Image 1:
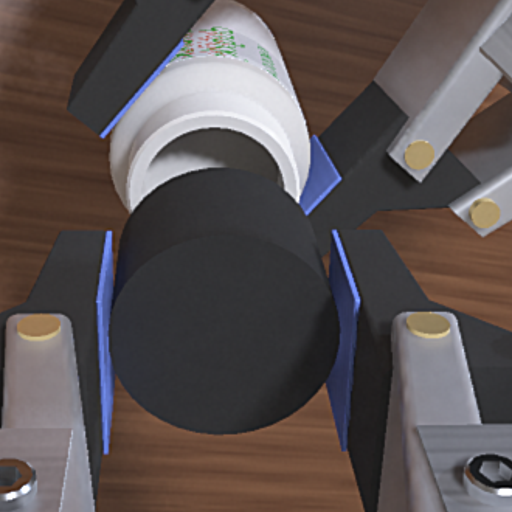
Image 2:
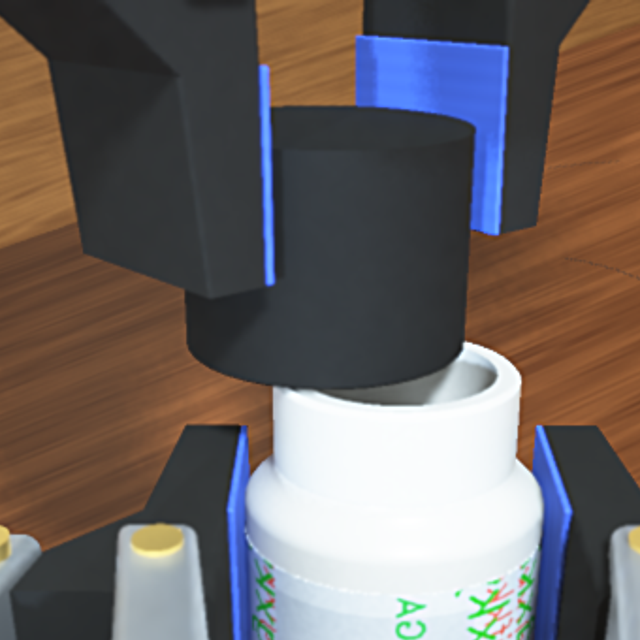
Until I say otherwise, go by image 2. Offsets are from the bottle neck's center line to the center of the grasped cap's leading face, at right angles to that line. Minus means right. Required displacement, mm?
-7.3 mm
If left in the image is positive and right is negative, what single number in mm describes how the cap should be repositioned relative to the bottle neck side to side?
-7.3 mm
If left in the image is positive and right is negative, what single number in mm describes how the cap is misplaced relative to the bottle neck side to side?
+7.3 mm
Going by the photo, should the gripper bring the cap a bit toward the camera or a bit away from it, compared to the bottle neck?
A bit toward the camera, 7.0 mm.
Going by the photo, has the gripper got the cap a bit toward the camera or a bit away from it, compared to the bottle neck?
A bit away from the camera, 7.0 mm.
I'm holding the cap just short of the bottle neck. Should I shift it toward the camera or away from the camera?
I should shift it toward the camera.
